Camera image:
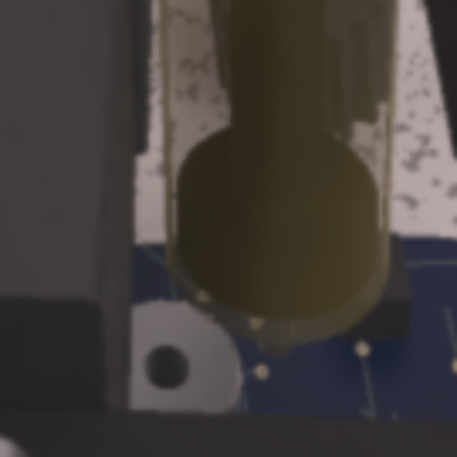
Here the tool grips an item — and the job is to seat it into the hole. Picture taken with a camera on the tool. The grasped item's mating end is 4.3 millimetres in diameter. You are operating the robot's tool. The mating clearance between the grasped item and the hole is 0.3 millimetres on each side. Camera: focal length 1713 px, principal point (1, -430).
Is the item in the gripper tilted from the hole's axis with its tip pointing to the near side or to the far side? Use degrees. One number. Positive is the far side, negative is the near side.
-11
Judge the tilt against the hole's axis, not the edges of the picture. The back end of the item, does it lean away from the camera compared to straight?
Yes
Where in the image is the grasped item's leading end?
(275, 343)
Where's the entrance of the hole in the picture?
(166, 367)
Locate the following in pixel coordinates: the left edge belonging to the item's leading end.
(258, 341)
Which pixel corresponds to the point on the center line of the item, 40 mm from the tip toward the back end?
(277, 23)
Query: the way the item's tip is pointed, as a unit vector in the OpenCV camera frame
[0.06, 0.90, 0.43]
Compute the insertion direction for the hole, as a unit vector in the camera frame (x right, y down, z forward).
[0.07, 0.81, 0.58]
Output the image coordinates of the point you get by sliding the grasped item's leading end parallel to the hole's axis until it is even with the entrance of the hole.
(273, 375)
